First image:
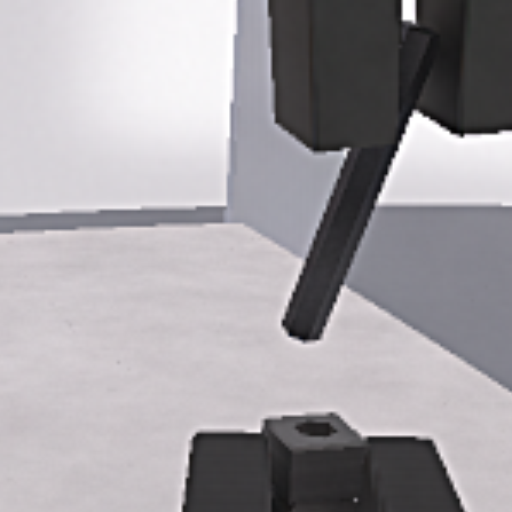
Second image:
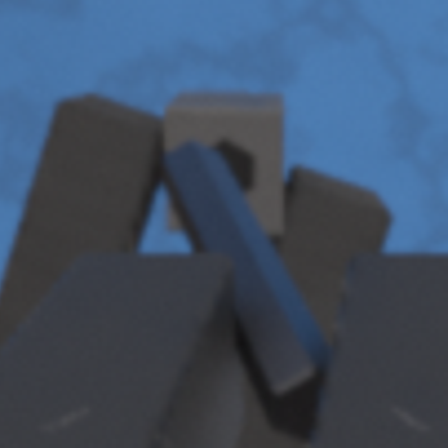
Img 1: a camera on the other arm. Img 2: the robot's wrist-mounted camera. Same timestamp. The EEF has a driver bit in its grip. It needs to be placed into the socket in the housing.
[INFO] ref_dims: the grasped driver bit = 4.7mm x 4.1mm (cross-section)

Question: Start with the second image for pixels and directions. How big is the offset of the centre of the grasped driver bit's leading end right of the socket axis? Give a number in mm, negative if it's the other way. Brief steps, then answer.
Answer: Leading end at [190, 169], socket at [225, 171]
Gap along the axis ≈ 11.0 mm
Pushed straight in, it lands at [198, 154]
Its miss has a component of 26.3 px left
Scale that way ≈ 12.77 px/mm
Offset = 26.3 / 12.77 = 2.1 mm
=> -2.1

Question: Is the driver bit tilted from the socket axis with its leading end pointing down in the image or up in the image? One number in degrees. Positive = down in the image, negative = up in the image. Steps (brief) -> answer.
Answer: Leading end at [190, 169]
30 mm back along its center line: [283, 353]
If it were straight, that would be at [160, 228]
The difference has a component of 132.4 px down in the image
At about 18.12 px/mm, that's 132.4 / 18.12 = 7.3 mm
Its tail end leans asin(7.3 / 30) = 14° that way, so its leading end points up in the image
=> -14

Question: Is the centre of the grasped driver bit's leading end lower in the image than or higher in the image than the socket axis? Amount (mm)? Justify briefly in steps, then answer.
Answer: Leading end at [190, 169], socket at [225, 171]
Gap along the axis ≈ 11.0 mm
Pushed straight in, it lands at [198, 154]
Its miss has a component of 17.9 px up in the image
Scale that way ≈ 12.63 px/mm
Offset = 17.9 / 12.63 = 1.4 mm
=> 1.4 mm higher

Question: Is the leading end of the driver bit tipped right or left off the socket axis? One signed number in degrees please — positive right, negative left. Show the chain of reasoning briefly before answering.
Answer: Leading end at [190, 169]
30 mm back along its center line: [283, 353]
If it were straight, that would be at [160, 228]
The difference has a component of 117.7 px right
At about 18.65 px/mm, that's 117.7 / 18.65 = 6.3 mm
Its tail end leans asin(6.3 / 30) = 12° that way, so its leading end points left
=> -12
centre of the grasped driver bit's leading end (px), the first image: [299, 333]
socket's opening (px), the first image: [315, 429]
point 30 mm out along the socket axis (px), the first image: [332, 166]
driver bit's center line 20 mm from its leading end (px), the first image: [364, 171]
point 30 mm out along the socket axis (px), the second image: [209, 225]
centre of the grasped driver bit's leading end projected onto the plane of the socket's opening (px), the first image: [294, 426]
